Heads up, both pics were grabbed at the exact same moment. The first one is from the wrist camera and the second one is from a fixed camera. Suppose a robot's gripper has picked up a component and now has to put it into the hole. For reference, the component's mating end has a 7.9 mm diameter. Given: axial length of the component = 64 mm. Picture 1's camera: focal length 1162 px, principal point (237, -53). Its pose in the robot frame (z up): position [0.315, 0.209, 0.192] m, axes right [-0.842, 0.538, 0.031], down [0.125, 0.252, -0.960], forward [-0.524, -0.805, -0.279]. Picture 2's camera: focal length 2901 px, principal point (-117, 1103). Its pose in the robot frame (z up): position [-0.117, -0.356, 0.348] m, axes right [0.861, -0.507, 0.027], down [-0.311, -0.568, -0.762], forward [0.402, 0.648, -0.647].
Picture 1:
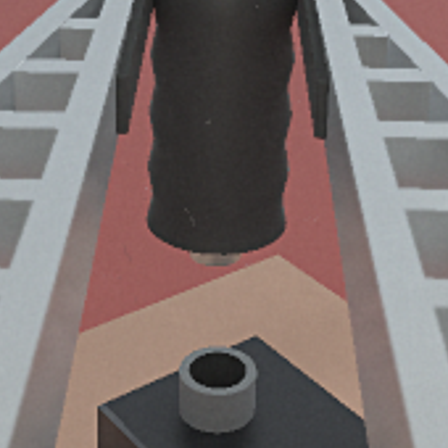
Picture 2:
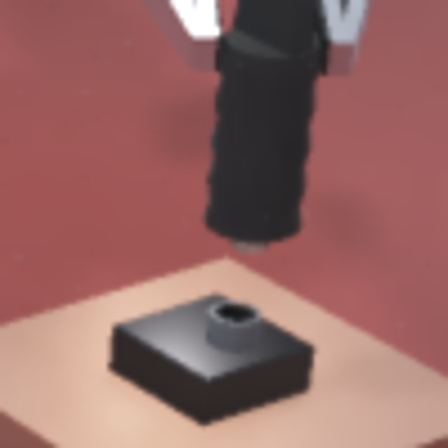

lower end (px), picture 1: (215, 253)
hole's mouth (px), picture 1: (217, 370)
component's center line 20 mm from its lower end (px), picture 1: (220, 122)
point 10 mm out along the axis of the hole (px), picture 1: (219, 309)
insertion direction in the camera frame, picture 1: [-0.03, 0.96, 0.28]
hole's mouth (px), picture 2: (235, 312)
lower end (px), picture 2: (249, 245)
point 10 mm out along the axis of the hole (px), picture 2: (241, 267)
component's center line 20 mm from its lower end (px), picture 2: (260, 150)
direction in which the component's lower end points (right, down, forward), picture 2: [-0.02, 0.74, 0.67]
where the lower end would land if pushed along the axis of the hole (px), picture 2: (241, 321)
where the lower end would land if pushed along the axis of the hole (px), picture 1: (212, 352)
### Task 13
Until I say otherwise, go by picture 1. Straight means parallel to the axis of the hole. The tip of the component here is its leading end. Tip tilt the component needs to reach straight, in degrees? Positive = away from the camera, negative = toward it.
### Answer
+2.0°
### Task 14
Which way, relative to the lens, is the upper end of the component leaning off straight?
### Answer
Away from the lens
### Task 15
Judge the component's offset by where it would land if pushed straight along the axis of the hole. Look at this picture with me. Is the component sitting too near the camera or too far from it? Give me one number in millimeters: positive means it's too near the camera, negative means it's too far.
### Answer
-4 mm
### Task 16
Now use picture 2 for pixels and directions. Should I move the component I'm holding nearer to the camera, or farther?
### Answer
I should move it farther.
